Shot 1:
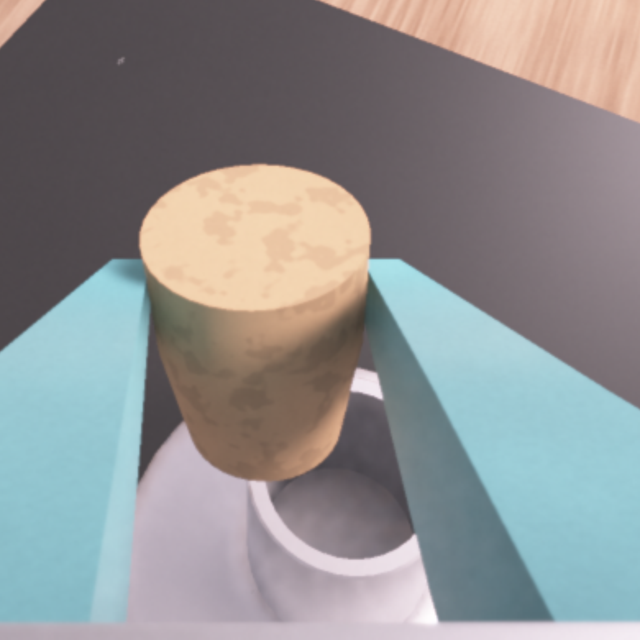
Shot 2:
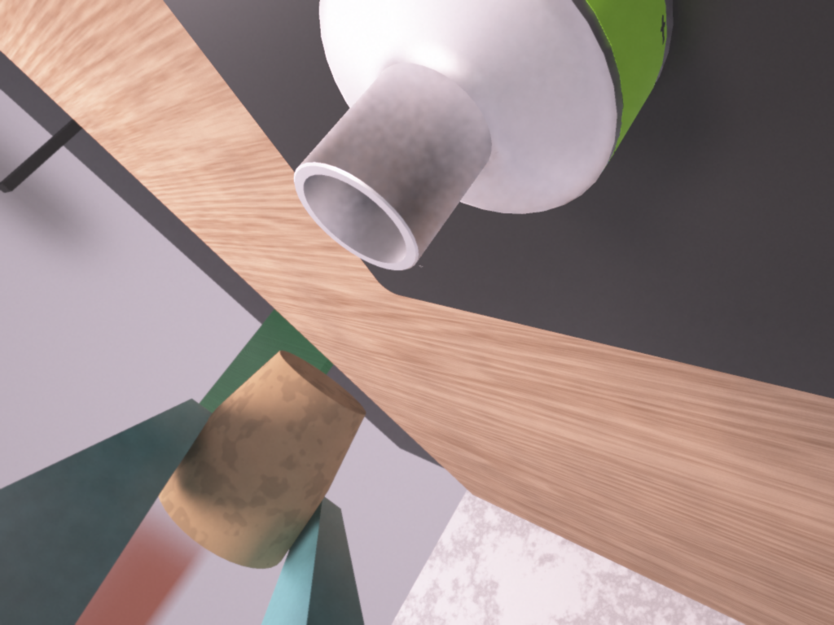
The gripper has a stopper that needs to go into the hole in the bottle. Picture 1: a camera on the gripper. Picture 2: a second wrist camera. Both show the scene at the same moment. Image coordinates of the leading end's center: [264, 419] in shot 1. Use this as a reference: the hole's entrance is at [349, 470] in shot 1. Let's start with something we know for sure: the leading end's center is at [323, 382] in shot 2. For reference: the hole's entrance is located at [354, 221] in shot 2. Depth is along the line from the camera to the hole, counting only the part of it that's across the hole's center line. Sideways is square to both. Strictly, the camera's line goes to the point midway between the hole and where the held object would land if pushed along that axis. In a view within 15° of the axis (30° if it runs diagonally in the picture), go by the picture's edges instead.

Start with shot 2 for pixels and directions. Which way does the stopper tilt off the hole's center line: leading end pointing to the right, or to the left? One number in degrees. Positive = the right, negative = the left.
+0.1

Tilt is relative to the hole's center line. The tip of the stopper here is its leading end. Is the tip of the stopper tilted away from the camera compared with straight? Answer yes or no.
no

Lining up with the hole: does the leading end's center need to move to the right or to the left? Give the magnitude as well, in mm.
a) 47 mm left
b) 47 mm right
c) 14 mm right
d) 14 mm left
d

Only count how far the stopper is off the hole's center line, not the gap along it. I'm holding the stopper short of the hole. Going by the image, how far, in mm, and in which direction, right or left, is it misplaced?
14 mm, right
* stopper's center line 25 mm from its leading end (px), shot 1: [256, 264]
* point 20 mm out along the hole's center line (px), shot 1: [358, 410]
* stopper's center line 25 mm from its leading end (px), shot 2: [239, 493]
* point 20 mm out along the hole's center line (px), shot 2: [295, 295]
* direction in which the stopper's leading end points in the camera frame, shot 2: [0.60, -0.80, 0.04]
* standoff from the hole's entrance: 31 mm
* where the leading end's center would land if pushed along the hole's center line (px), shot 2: [414, 255]
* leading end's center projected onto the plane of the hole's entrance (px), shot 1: [262, 513]

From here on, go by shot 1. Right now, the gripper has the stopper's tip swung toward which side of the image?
Right

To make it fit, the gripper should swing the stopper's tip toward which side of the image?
Left
